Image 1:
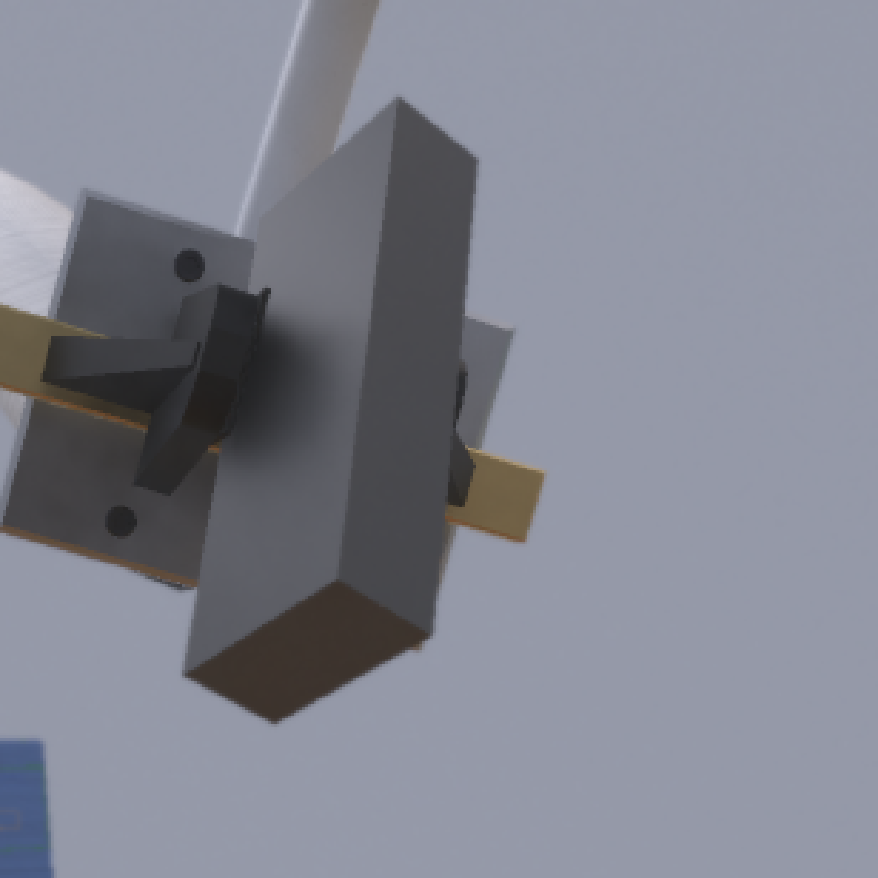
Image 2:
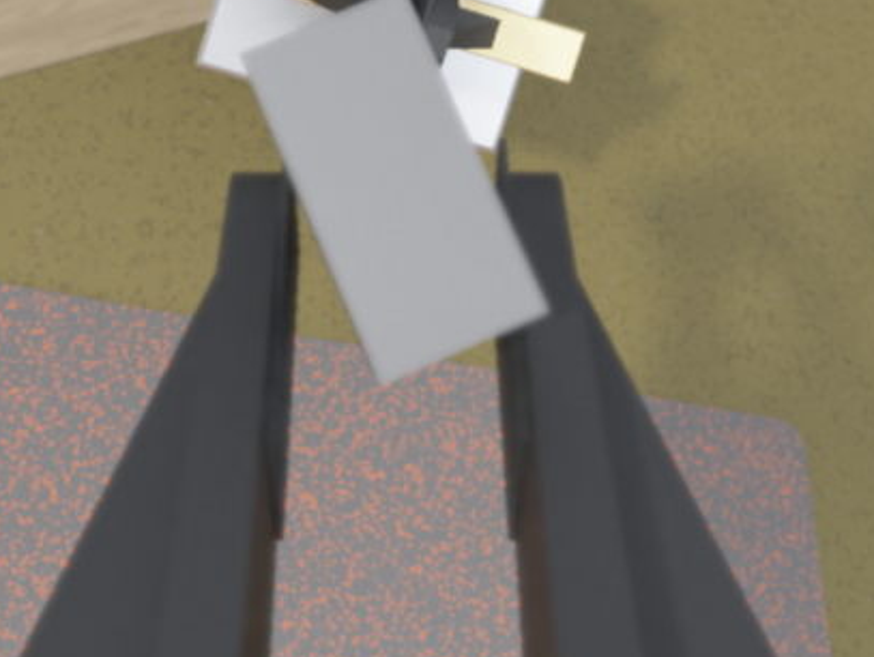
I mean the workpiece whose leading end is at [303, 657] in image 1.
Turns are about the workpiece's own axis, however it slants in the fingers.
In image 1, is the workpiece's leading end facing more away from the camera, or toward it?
toward
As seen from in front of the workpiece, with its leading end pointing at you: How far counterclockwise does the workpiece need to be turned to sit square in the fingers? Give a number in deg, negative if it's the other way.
+24
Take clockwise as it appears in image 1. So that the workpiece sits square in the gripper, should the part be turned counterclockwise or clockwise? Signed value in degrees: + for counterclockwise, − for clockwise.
+24
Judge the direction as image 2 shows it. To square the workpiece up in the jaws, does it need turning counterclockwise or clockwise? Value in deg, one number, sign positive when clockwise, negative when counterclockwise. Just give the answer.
+24
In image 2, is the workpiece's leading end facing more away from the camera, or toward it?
away
